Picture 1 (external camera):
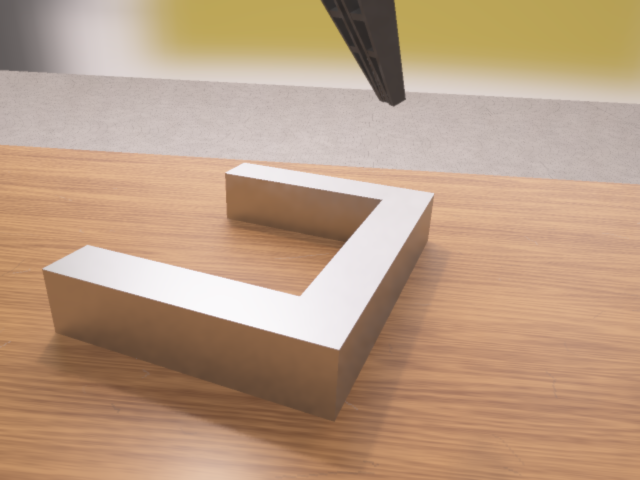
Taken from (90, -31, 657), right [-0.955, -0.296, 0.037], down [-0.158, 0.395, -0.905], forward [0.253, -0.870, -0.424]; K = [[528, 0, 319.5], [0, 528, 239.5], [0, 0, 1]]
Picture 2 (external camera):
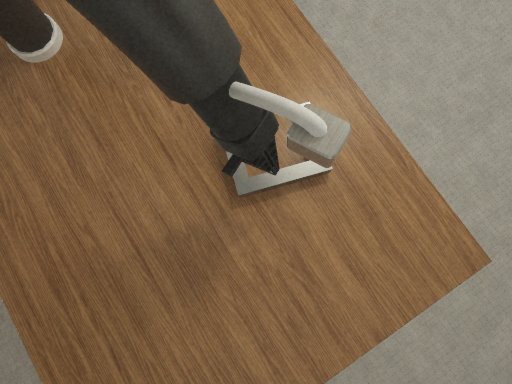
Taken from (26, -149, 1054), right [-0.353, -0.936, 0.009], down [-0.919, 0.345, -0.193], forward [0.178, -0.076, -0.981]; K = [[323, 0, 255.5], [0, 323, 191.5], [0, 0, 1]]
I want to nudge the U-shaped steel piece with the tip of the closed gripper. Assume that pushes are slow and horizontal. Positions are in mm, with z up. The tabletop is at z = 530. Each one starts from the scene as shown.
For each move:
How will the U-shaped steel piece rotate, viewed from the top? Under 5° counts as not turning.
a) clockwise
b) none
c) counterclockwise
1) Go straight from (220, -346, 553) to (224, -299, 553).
c
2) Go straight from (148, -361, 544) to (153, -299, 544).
b
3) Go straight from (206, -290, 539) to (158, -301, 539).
a
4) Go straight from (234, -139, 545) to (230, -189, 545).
a
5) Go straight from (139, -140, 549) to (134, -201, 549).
c
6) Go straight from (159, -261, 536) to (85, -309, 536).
a
